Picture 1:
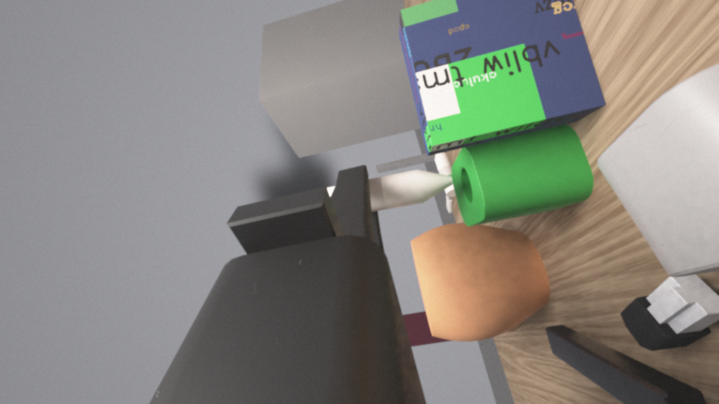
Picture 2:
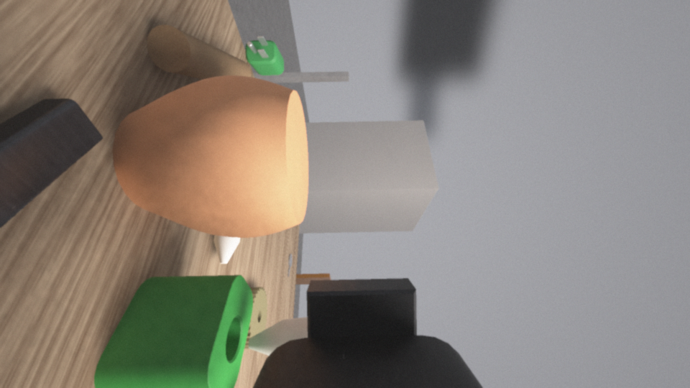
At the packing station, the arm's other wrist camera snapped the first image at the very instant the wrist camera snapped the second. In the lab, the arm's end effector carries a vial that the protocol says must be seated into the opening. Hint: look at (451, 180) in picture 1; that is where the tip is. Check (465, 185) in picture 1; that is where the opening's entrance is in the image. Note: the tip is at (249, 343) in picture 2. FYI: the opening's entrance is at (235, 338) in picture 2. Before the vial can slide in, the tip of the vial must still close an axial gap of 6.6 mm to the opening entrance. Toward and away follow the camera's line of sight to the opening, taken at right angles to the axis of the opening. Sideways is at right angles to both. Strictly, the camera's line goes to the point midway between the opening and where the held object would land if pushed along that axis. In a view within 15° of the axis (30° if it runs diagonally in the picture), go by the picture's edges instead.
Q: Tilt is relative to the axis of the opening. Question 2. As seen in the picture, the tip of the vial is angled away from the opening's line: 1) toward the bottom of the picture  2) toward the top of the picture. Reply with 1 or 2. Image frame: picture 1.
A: 1

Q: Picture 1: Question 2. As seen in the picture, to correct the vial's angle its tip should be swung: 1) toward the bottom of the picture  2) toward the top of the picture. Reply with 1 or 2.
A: 2

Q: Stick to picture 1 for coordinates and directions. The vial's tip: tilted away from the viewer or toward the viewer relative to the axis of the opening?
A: Toward

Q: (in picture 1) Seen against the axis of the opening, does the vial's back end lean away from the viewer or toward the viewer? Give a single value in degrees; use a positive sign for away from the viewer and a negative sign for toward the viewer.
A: 6
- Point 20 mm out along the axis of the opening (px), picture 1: (428, 193)
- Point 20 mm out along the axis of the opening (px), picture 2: (274, 337)
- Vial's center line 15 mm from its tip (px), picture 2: (279, 339)
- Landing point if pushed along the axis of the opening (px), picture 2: (236, 343)
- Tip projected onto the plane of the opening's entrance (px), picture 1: (463, 177)
